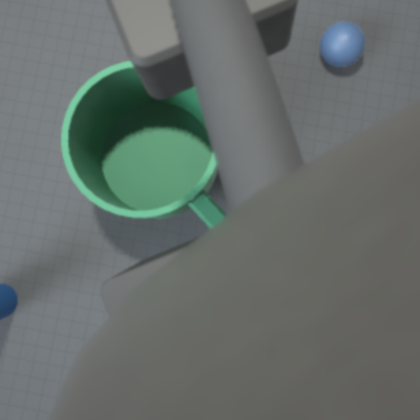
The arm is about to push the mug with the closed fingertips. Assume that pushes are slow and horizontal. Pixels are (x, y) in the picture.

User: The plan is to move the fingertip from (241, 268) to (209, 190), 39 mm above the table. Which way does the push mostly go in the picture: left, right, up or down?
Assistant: up

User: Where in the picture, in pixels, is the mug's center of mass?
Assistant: (158, 157)

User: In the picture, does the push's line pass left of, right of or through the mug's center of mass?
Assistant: Right of it

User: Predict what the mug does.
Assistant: It slides, and turns counterclockwise by about 10° (seen from above).
